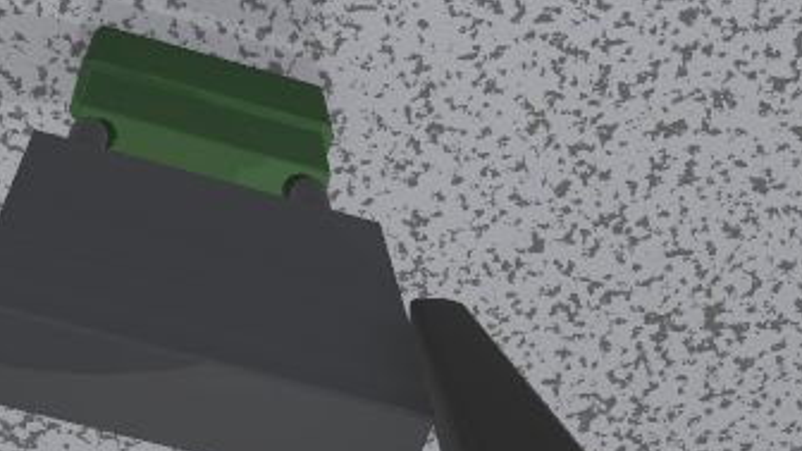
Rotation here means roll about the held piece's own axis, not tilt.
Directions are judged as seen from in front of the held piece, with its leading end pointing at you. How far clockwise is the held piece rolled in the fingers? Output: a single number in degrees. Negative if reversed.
-16.8
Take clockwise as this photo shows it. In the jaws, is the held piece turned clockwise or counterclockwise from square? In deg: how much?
Clockwise, 16.8 degrees
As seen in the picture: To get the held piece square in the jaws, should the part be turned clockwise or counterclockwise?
Counterclockwise
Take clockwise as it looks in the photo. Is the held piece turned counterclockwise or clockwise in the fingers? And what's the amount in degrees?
Clockwise, 16.8 degrees
